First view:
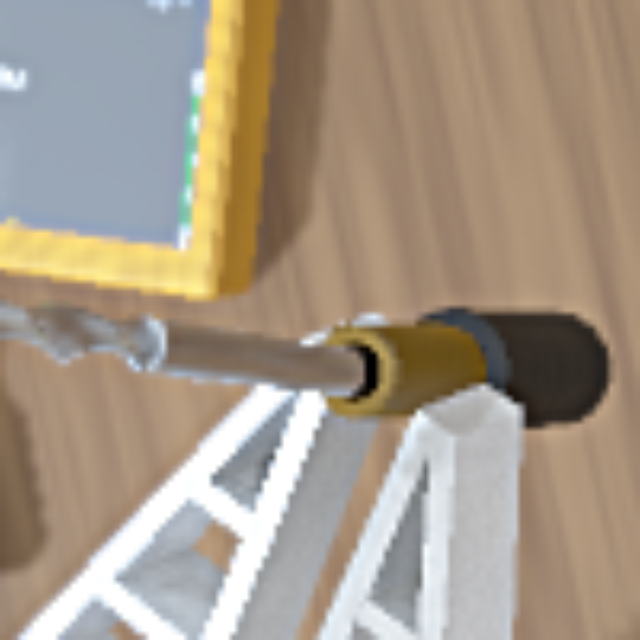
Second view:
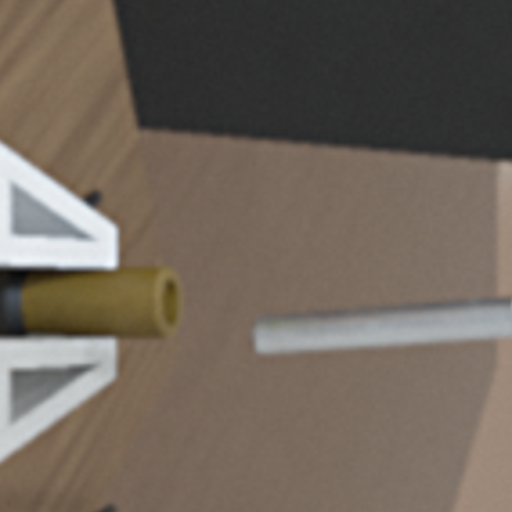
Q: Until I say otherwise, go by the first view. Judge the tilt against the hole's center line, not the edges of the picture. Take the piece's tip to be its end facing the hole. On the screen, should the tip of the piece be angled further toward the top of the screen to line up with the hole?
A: Yes
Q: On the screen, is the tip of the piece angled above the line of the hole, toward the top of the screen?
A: No
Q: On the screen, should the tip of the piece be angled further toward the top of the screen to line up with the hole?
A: Yes
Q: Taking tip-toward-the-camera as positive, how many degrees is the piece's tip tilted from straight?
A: 3 degrees
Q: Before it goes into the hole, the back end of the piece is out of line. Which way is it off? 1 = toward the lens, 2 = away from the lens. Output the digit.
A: 2
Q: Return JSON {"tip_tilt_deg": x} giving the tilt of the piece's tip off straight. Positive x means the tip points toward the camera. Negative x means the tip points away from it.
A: {"tip_tilt_deg": 3}
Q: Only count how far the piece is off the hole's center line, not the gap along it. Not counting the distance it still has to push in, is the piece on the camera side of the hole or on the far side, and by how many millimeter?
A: On the camera side, 4.2 mm.
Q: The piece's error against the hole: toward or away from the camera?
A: Toward
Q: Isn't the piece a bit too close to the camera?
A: Yes
